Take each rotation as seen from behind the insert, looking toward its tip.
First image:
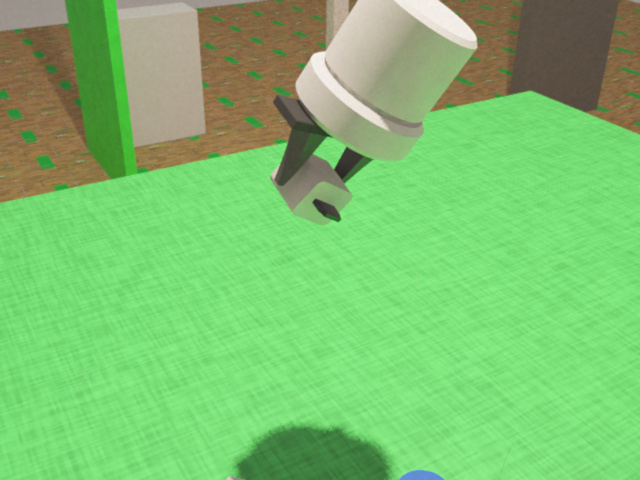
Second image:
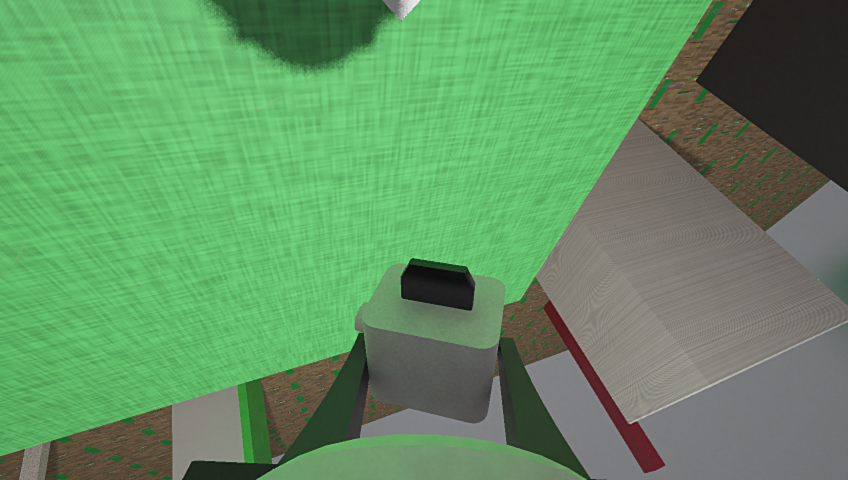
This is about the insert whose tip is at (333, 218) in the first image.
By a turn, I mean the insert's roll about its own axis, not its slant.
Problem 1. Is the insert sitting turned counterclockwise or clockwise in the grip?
Counterclockwise
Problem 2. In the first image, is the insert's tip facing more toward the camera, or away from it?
Toward
